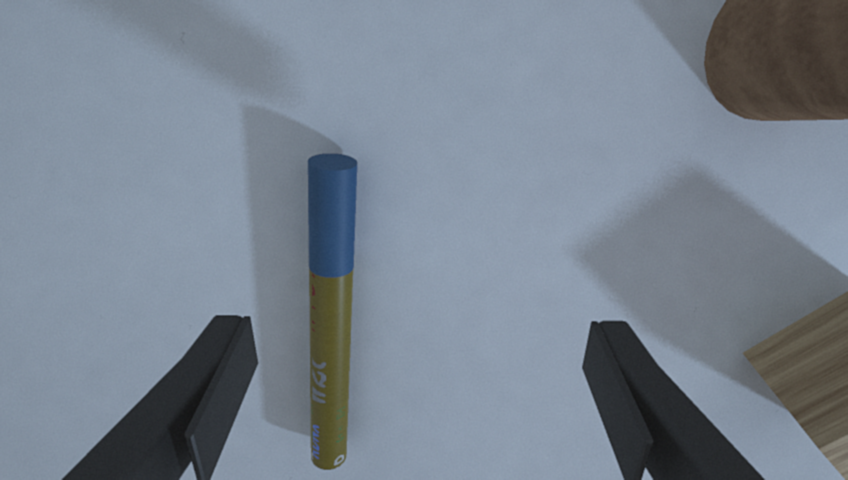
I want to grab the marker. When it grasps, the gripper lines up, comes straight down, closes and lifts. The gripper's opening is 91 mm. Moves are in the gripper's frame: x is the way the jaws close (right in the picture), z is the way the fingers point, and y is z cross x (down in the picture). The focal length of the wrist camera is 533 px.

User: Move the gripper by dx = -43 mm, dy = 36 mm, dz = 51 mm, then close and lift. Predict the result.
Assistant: It's held firmly, and lifts cleanly.
